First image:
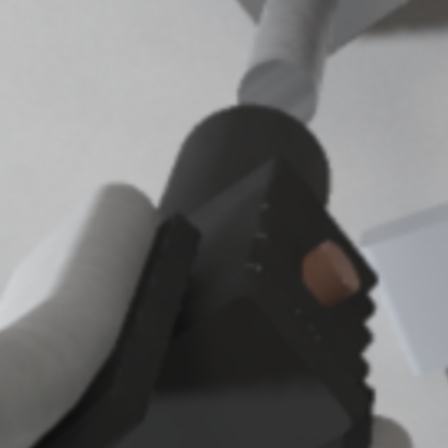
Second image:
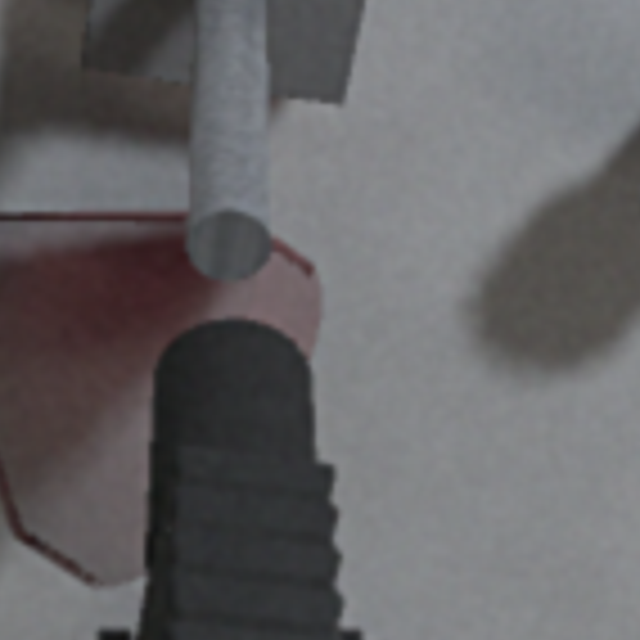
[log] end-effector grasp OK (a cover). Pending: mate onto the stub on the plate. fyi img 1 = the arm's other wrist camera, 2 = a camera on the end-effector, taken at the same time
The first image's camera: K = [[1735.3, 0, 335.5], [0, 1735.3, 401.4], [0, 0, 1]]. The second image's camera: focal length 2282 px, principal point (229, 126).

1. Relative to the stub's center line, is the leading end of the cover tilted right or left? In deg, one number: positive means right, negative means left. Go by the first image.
0
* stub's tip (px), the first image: (277, 99)
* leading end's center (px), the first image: (253, 177)
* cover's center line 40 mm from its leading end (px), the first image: (189, 413)
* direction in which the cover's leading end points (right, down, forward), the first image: [0.06, -0.49, 0.87]
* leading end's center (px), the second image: (232, 381)
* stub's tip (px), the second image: (229, 246)
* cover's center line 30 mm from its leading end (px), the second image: (233, 636)
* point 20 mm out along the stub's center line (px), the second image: (229, 380)
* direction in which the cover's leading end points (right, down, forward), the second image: [0.00, -0.50, 0.86]
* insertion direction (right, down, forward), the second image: [0.00, -0.51, 0.86]
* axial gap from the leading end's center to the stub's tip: 20 mm
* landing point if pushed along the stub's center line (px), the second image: (232, 245)
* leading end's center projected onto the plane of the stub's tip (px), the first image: (275, 97)
